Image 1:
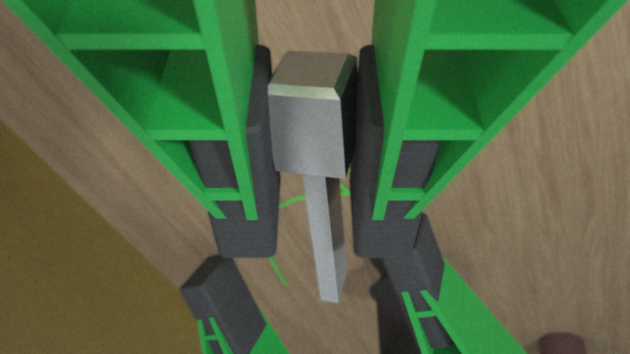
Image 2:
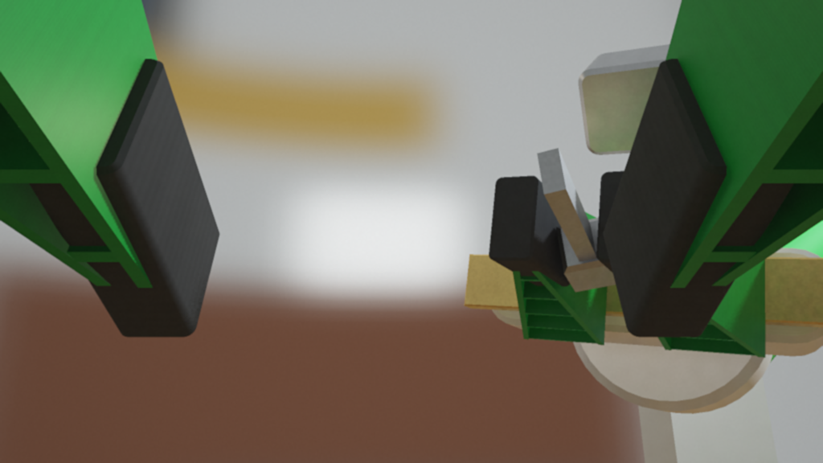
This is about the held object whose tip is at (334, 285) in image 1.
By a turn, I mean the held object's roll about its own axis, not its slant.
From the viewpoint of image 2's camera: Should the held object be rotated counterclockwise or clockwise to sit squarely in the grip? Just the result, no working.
Clockwise

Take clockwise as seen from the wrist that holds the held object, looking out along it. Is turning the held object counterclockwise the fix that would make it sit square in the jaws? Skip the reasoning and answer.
Yes

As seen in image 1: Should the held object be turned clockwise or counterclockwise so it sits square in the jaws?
Counterclockwise
